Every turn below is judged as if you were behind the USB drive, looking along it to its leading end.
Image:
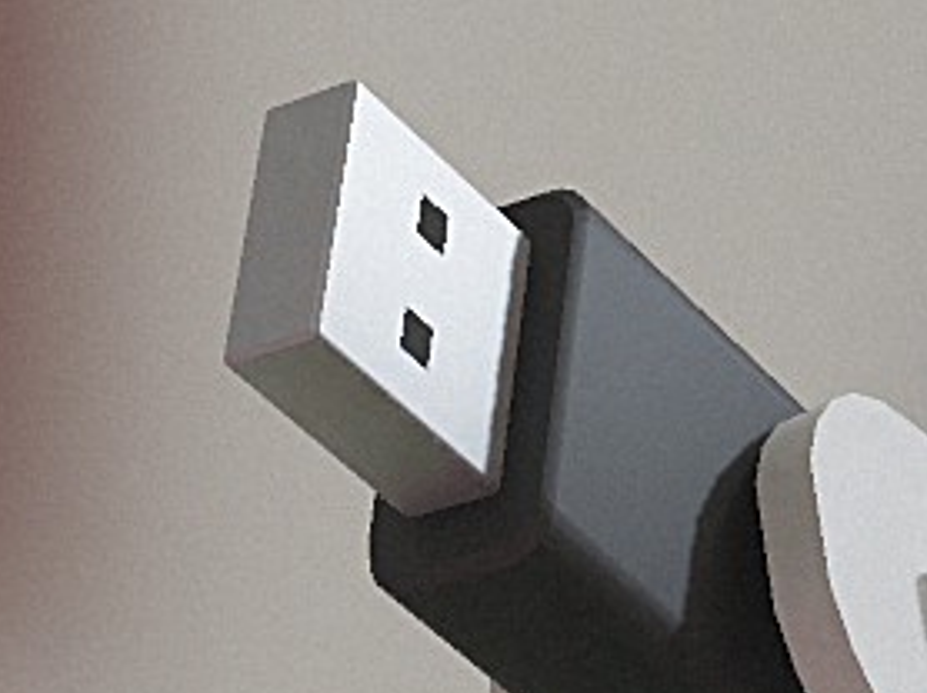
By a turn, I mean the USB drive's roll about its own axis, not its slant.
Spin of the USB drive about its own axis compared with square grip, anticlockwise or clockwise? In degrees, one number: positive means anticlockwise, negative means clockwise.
10.4

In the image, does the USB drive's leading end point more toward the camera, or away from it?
Toward
